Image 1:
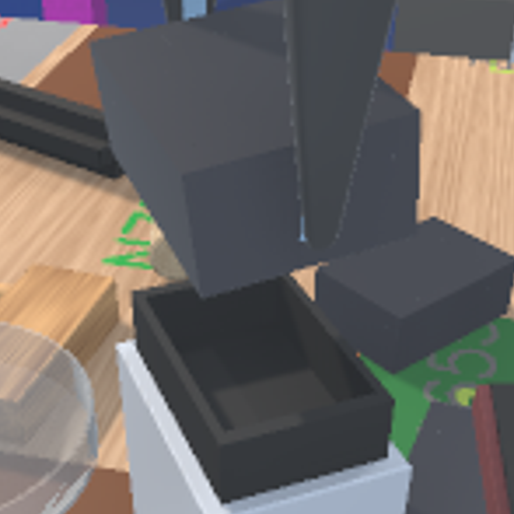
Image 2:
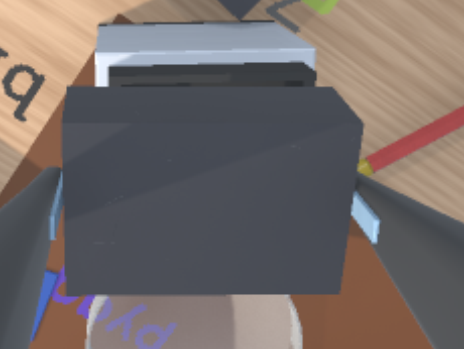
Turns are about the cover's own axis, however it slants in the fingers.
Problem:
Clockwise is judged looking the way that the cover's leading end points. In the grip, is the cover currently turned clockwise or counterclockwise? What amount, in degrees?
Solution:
0°
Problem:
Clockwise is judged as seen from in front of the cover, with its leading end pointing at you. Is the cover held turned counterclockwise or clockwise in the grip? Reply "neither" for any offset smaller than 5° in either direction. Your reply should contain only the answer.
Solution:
neither
